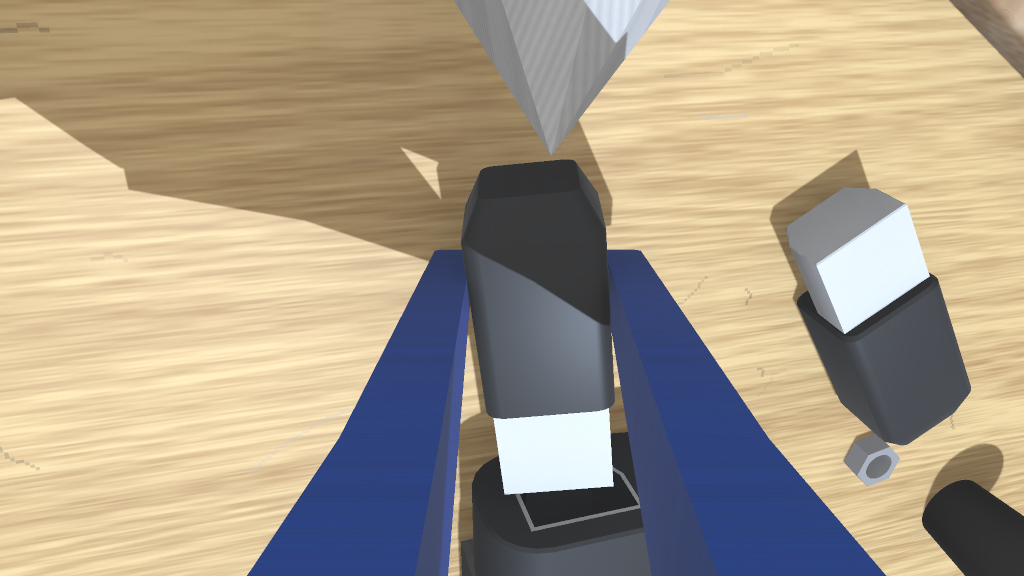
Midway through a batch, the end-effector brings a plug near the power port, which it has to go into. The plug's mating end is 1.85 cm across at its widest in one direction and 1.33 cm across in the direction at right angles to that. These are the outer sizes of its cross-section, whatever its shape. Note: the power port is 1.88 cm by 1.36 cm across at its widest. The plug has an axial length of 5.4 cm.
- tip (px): (557, 464)
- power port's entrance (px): (573, 489)
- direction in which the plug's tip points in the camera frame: [0.10, 0.87, 0.48]
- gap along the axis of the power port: 3.5 mm
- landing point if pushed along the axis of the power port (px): (556, 480)
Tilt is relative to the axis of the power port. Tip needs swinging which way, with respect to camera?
Toward the camera.
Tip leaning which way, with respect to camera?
Away from the camera.
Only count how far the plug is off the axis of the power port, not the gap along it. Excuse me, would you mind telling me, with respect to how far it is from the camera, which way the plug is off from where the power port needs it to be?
Too far from the camera
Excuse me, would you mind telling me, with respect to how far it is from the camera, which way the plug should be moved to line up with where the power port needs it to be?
Nearer the camera
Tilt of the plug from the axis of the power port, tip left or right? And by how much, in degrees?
6° right
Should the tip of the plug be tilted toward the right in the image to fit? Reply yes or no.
no
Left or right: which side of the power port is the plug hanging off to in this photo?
left
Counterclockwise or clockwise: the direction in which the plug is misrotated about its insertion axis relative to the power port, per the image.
clockwise
